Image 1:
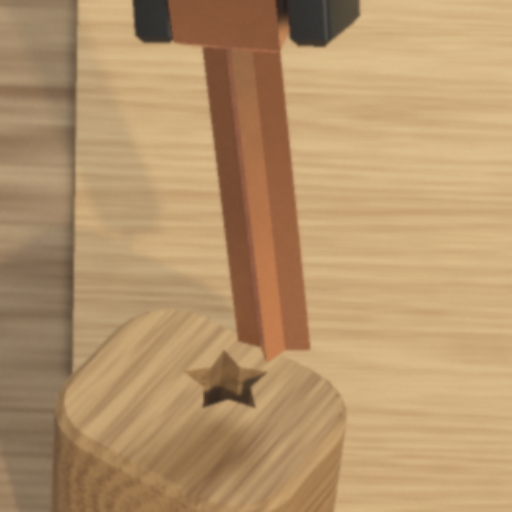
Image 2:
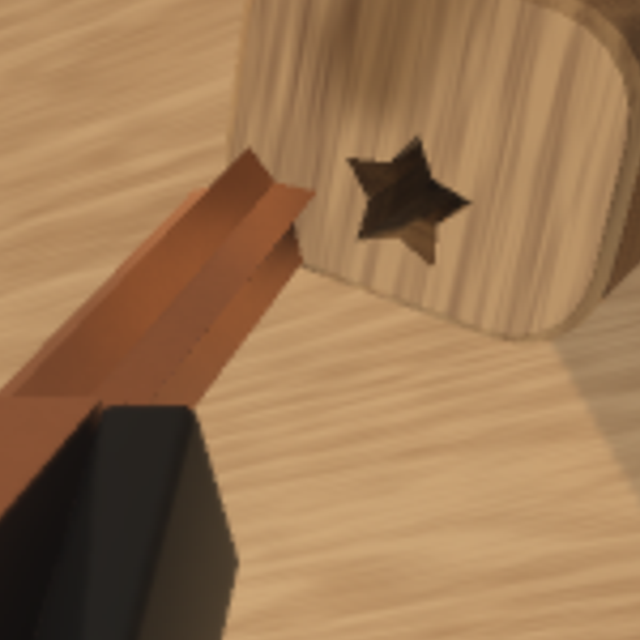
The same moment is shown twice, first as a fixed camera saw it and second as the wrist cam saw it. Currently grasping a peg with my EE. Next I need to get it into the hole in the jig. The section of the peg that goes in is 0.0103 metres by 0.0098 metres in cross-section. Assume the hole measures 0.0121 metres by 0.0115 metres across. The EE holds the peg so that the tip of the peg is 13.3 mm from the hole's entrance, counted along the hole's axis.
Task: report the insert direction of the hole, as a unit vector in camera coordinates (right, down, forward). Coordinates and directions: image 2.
[0.25, -0.45, 0.86]
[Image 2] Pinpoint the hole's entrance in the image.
x=405, y=201
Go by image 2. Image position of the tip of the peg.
x=259, y=209
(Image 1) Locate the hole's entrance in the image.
x=226, y=381
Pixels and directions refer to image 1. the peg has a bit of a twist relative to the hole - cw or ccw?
ccw
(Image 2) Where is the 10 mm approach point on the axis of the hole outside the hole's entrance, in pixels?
x=357, y=234
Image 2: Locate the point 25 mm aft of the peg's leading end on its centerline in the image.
x=159, y=325
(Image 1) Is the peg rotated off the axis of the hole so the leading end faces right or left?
Right
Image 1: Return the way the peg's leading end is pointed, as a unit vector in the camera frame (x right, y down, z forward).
[0.12, 0.84, 0.53]
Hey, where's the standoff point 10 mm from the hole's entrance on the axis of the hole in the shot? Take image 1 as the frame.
x=231, y=331
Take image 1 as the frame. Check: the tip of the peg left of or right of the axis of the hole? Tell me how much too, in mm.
6.4 mm right
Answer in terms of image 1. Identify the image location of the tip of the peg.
x=277, y=339
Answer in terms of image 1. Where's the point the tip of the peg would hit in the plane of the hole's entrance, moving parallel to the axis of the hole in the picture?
x=270, y=406
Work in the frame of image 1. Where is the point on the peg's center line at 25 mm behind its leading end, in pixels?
x=261, y=191
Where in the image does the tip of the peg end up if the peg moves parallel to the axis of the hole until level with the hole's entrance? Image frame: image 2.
x=328, y=167
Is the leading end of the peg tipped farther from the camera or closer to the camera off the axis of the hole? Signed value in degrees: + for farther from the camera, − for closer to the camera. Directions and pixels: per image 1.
-5
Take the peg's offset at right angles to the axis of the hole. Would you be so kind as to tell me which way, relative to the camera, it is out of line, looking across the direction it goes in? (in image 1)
Toward the camera
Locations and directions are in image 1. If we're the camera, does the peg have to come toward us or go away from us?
away from us
